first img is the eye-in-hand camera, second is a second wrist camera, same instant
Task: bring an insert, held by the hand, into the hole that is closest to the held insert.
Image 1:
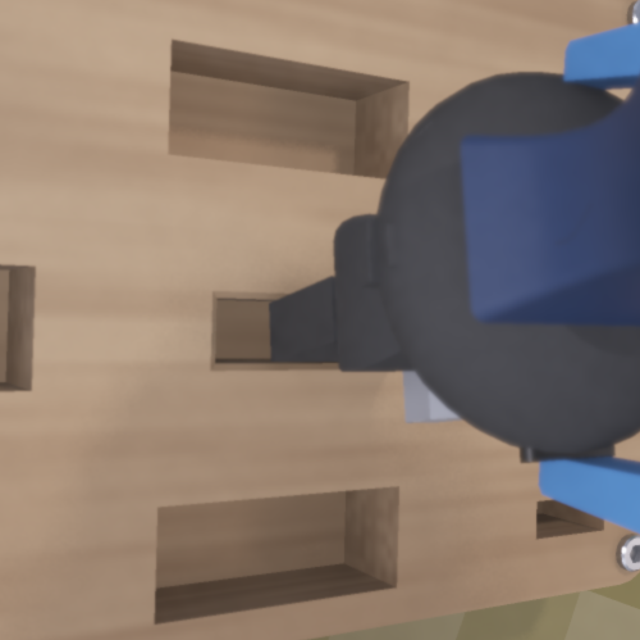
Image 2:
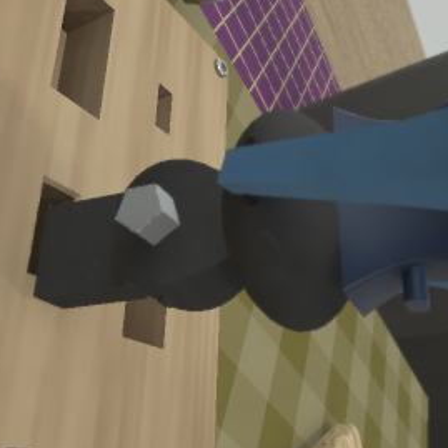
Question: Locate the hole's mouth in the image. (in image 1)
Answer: (291, 331)
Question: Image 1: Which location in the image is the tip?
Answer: (334, 334)
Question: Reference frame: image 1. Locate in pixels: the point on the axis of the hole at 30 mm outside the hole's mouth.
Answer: (394, 337)
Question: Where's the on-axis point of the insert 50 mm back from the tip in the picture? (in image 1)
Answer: (539, 266)
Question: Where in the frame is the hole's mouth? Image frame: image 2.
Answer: (55, 232)
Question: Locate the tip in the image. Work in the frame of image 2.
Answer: (53, 257)
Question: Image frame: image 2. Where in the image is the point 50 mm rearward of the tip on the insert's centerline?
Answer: (278, 222)
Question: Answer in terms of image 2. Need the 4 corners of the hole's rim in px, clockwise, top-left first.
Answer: (46, 180), (77, 197), (64, 284), (30, 272)
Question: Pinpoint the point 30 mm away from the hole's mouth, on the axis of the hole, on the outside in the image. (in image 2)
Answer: (166, 200)
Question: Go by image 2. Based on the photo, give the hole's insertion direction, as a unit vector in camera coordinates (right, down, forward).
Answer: [-0.88, 0.20, 0.44]
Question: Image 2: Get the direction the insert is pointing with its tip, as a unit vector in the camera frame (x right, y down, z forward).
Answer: [-0.94, 0.14, 0.30]
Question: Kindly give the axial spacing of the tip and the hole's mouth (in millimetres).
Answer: 1 mm
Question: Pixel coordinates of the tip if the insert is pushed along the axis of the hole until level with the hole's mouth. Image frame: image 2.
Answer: (50, 258)
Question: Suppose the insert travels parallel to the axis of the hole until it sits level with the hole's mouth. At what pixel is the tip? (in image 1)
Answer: (331, 334)
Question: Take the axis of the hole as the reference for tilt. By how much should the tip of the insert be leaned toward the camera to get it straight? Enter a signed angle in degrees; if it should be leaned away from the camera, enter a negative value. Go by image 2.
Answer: -8.1°
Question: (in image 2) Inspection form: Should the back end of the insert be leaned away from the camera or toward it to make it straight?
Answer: The back end should be leaned 8.1° toward the camera.
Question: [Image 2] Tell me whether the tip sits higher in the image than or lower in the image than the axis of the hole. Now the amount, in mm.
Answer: lower, 5 mm
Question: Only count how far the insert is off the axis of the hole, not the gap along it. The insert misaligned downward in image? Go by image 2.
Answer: Yes
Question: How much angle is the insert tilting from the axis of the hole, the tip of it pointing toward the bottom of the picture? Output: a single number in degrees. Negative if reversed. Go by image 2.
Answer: -4.8
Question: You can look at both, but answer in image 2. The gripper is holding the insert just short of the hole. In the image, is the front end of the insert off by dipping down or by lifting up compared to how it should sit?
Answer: up
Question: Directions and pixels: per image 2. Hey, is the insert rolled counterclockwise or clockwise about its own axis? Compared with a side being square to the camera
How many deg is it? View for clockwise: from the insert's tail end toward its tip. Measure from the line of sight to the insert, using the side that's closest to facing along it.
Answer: clockwise, 26.2°
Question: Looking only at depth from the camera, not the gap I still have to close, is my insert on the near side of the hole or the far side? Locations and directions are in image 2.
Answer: It's on the near side.
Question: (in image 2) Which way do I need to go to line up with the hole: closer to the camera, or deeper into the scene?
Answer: Deeper into the scene.
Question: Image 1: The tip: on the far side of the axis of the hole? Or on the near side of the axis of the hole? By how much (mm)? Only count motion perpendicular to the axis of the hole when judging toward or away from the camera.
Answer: far side, 6 mm
